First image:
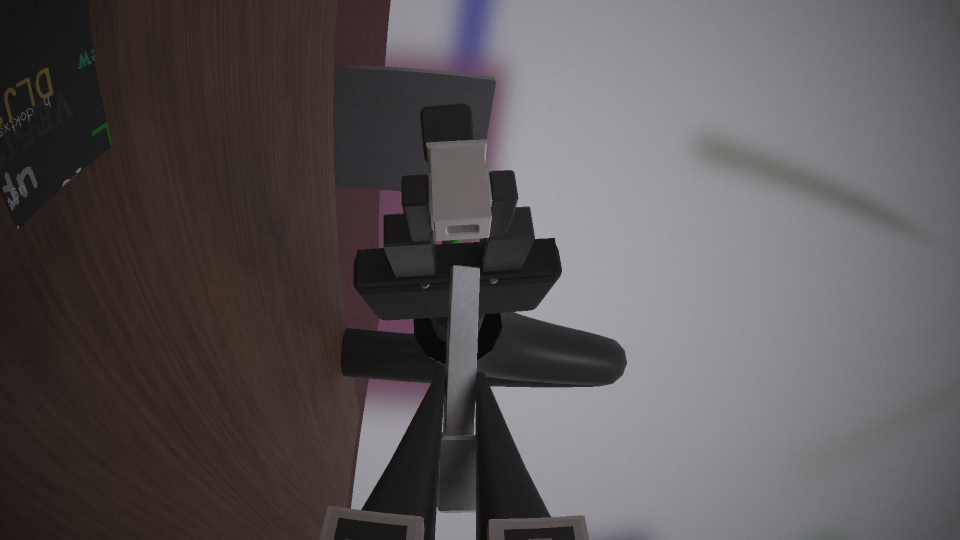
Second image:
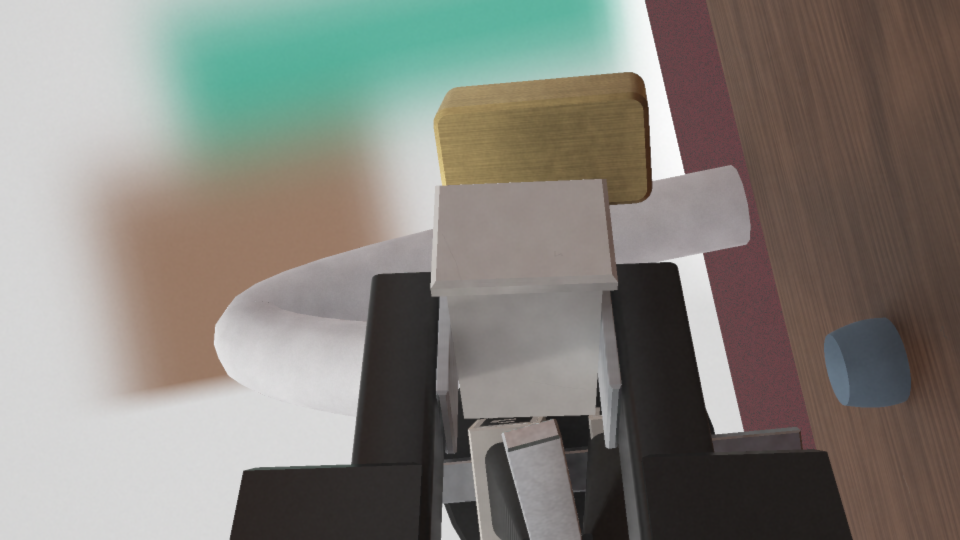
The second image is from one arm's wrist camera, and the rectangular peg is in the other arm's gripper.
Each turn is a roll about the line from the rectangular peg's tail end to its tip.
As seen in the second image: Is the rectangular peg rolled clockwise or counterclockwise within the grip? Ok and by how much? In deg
Counterclockwise, 12°
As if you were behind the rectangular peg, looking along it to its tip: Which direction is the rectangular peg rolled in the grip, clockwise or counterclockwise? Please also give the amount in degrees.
Clockwise, 12°
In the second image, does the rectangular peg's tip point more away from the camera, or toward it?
Toward
